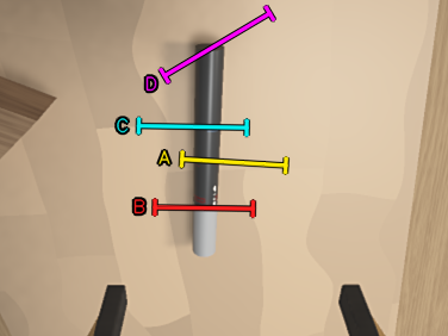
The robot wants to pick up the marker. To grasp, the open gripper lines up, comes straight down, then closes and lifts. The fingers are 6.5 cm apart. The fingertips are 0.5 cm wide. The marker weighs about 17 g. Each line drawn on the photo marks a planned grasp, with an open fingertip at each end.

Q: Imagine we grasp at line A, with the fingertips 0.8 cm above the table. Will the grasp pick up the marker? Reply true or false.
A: true
